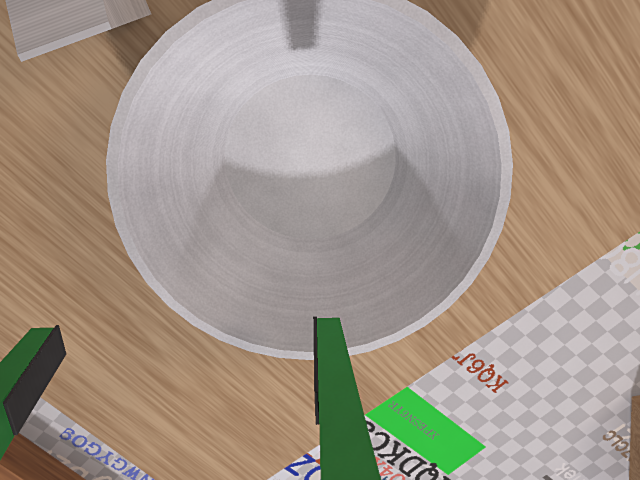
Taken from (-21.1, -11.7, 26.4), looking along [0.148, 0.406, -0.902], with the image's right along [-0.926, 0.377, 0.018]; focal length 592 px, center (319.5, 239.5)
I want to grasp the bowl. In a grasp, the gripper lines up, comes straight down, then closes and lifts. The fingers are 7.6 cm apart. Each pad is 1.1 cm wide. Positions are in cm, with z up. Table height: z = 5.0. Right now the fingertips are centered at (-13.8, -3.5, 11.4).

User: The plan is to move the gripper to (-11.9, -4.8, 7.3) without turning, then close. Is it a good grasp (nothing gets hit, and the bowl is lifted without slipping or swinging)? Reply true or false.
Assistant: false
